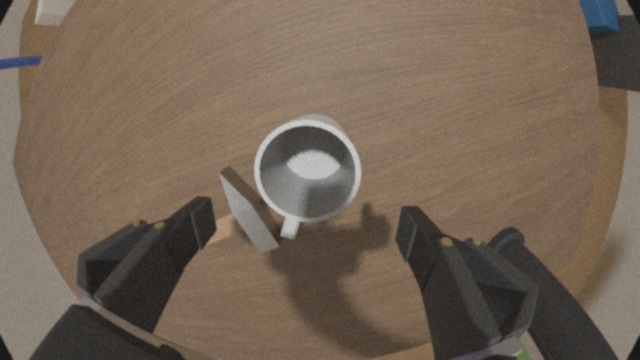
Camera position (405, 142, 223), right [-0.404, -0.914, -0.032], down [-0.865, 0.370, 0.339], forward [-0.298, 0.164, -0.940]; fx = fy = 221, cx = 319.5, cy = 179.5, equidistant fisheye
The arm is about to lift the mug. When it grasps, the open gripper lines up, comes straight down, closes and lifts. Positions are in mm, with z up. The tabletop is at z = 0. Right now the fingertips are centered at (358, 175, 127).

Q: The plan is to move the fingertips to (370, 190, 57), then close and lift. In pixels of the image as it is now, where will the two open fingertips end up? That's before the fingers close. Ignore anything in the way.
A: (231, 167) and (351, 172)

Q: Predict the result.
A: A finger hits the mug on the way in.

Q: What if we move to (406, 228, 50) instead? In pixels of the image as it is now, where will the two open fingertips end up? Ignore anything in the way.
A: (186, 148) and (289, 148)

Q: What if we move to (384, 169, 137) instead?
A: (186, 175) and (402, 183)

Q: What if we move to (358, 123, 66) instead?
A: (308, 151) and (435, 158)

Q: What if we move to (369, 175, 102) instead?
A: (222, 181) and (381, 187)
